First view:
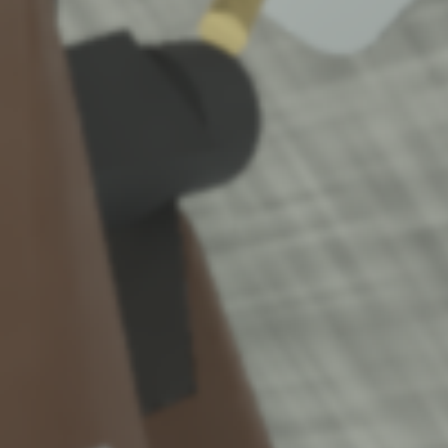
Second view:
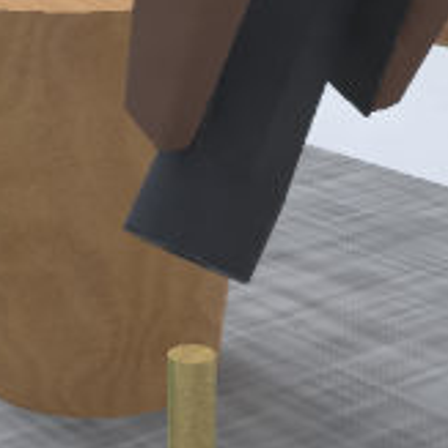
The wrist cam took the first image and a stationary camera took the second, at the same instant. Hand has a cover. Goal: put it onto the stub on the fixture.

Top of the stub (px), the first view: x=222, y=33
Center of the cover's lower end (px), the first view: x=198, y=113
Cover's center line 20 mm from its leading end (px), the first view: x=102, y=132
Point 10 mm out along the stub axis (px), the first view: x=200, y=80
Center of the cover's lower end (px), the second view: x=184, y=256
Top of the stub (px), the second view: x=191, y=354
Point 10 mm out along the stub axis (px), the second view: x=191, y=286
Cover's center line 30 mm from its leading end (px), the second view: x=275, y=55
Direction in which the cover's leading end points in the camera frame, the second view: [-0.42, 0.91, -0.09]
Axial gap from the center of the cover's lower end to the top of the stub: 15 mm
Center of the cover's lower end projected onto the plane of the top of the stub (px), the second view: x=185, y=358
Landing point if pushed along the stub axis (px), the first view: x=232, y=41

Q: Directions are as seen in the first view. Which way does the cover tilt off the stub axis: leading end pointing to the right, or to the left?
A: Right

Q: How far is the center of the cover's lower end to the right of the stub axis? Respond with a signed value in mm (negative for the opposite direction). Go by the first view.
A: 2

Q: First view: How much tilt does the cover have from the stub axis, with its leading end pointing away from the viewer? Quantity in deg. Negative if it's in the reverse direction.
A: 21

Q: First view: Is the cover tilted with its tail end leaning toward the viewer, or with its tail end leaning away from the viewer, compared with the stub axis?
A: Toward

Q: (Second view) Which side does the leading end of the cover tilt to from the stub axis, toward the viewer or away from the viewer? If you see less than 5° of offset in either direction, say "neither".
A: Toward
